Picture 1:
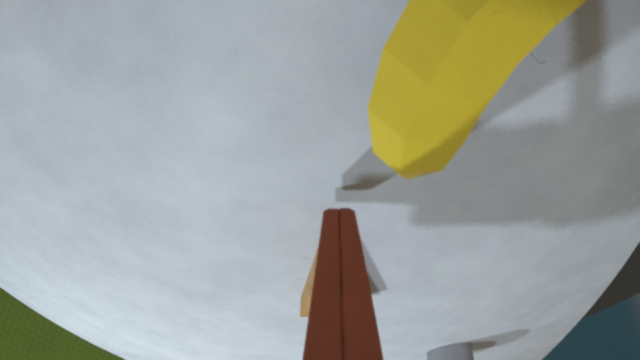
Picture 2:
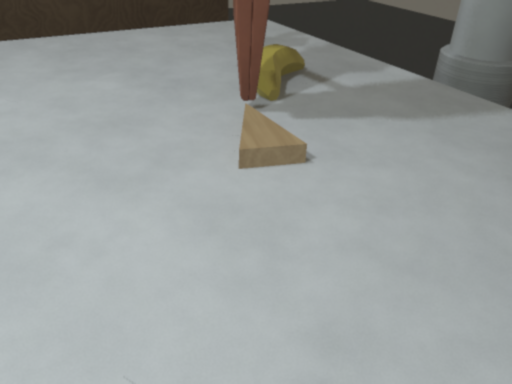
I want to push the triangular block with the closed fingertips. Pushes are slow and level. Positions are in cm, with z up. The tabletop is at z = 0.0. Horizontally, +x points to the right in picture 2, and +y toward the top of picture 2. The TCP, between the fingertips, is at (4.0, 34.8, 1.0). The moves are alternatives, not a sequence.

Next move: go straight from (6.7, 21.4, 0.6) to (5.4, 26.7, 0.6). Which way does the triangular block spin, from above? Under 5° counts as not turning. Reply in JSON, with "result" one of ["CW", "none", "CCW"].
{"result": "none"}

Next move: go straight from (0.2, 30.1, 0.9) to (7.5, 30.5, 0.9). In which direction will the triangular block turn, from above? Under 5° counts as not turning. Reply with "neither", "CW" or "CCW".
CW

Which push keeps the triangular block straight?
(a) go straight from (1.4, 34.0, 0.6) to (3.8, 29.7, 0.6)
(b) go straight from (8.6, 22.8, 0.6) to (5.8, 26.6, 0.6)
(b)

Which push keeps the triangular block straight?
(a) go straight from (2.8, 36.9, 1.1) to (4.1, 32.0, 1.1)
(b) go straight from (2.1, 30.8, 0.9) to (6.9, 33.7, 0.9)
(a)

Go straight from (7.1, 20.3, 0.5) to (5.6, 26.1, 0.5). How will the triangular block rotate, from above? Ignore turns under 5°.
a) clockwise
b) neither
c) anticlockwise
b

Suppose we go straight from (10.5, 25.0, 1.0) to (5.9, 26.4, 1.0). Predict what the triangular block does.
It slides, and turns clockwise by about 30° (seen from above).

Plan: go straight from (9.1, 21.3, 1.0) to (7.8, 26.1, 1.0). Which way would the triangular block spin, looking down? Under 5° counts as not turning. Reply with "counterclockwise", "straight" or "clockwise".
counterclockwise

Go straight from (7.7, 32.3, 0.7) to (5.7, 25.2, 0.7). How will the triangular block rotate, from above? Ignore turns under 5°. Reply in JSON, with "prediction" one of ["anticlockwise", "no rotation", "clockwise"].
{"prediction": "clockwise"}

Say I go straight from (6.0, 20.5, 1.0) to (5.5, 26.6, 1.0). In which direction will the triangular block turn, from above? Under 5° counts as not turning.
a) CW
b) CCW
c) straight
c

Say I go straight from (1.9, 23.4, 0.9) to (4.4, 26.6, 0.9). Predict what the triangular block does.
It slides, and turns counterclockwise by about 15° (seen from above).

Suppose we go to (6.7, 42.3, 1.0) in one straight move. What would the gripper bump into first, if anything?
The banana

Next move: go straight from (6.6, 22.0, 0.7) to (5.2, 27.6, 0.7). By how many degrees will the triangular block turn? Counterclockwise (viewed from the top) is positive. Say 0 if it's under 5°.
0

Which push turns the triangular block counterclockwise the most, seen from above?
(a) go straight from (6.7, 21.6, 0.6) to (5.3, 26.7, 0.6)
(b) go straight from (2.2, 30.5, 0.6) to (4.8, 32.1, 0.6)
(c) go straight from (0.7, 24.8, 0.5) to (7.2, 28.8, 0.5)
(c)

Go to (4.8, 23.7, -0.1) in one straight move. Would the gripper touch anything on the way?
Yes.
